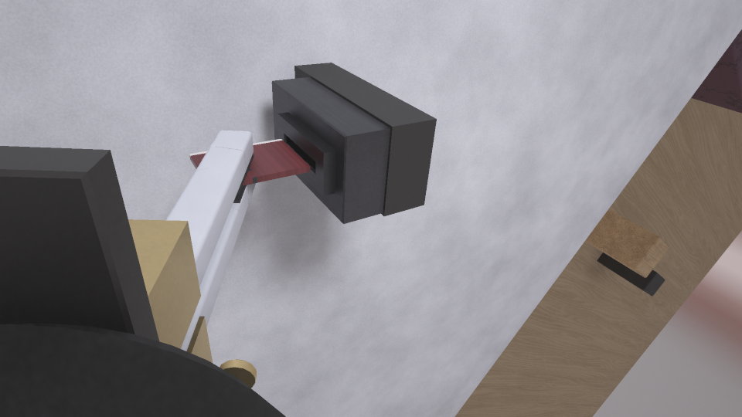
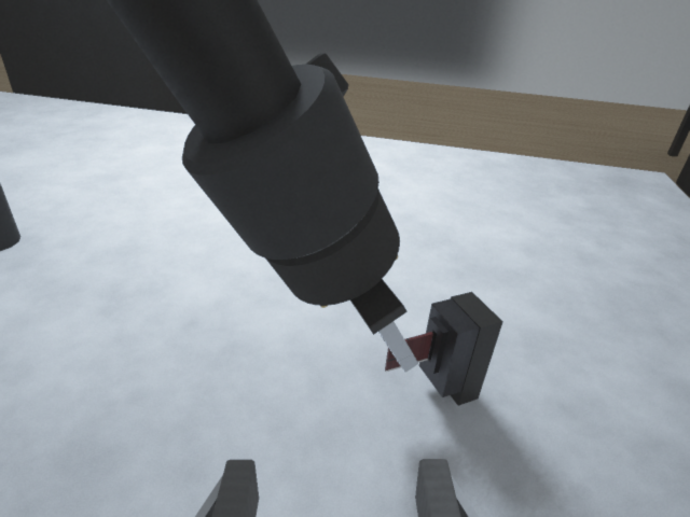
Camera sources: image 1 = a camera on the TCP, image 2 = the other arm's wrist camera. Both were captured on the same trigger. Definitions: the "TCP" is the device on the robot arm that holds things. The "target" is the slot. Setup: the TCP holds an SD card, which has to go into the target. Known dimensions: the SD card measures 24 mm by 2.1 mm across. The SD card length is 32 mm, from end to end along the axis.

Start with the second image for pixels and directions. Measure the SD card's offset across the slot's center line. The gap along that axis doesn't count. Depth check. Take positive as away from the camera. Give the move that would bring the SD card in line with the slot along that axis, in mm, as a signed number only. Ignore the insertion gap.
+1

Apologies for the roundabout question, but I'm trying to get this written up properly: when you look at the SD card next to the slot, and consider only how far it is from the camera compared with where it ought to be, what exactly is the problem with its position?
It's too close to the camera
